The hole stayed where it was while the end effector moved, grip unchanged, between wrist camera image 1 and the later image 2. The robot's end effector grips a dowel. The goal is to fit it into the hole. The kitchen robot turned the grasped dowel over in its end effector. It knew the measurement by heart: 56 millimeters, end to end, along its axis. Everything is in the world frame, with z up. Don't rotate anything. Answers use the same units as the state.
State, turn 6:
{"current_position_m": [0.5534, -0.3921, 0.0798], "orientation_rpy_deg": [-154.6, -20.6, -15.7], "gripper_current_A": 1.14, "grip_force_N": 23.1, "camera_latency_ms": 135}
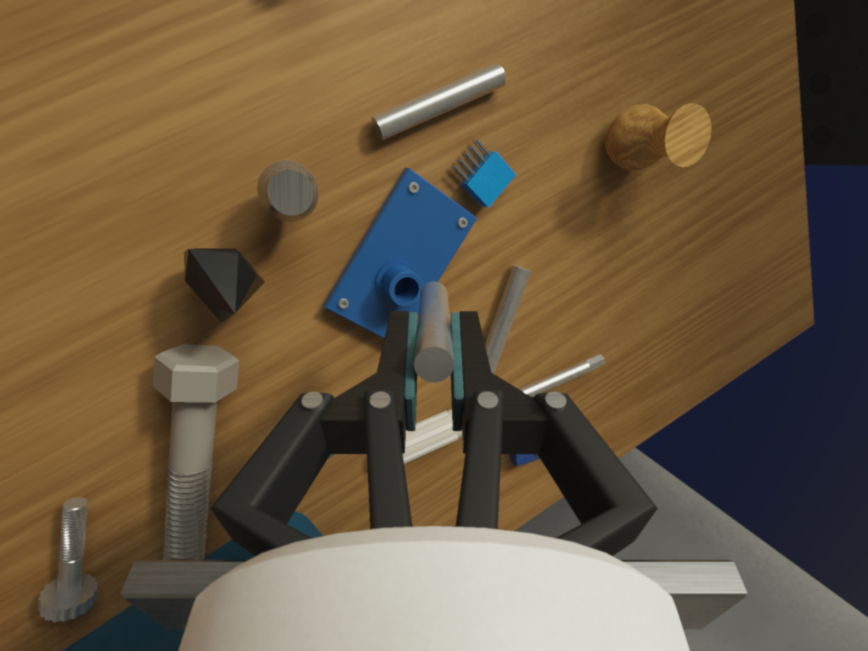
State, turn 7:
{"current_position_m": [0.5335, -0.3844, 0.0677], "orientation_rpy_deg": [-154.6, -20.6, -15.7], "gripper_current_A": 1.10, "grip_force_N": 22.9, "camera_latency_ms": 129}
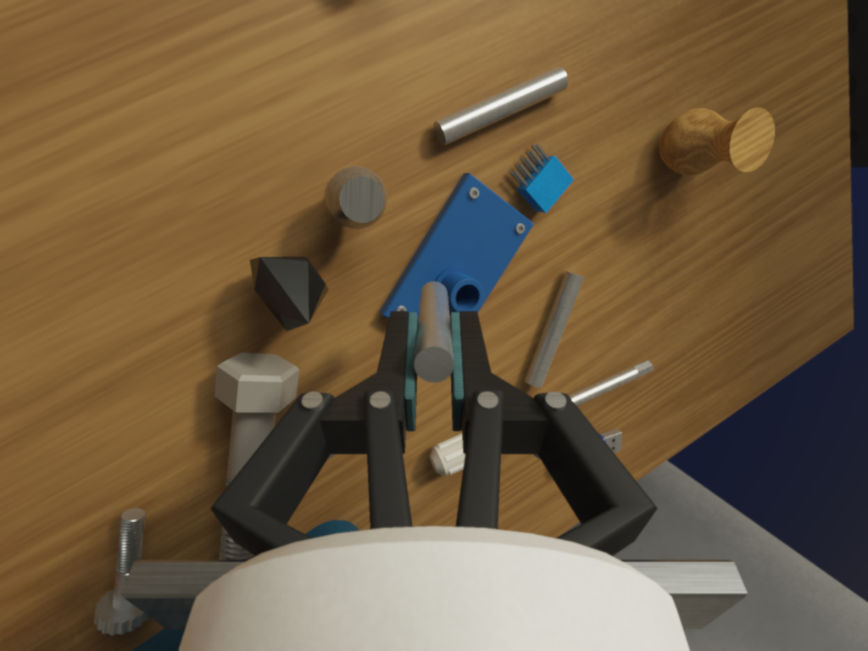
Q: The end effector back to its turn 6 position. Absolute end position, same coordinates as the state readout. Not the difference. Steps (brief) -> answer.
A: Now at [0.5335, -0.3844, 0.0677]
Move by [0.0199, -0.0077, 0.0121]
x: 0.5335 + 0.0199 = 0.5534
y: -0.3844 - 0.0077 = -0.3921
z: 0.0677 + 0.0121 = 0.0798
=> [0.5534, -0.3921, 0.0798]
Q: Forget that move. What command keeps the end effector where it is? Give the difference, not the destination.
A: [0.0000, 0.0000, 0.0000]
